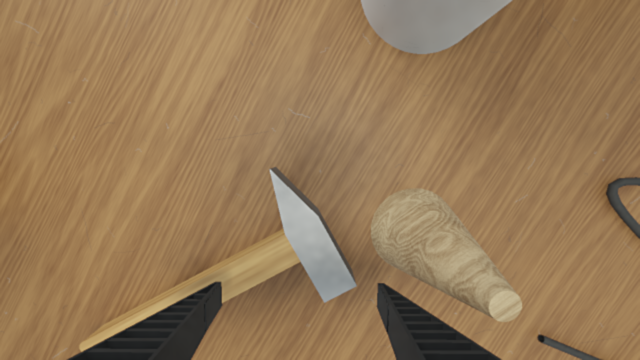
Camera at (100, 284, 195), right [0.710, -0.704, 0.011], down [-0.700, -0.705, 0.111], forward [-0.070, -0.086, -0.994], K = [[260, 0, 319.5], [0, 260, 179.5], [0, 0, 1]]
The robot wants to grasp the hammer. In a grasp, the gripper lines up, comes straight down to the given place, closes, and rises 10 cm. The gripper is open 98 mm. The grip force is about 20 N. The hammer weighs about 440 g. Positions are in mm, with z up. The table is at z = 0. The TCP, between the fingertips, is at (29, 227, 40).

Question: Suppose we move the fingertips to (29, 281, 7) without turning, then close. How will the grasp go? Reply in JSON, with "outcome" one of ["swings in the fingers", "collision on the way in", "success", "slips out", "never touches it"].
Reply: {"outcome": "collision on the way in"}

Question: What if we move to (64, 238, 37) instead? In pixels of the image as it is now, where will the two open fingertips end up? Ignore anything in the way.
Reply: (249, 242) and (404, 243)

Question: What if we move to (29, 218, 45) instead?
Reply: (229, 307) and (388, 309)
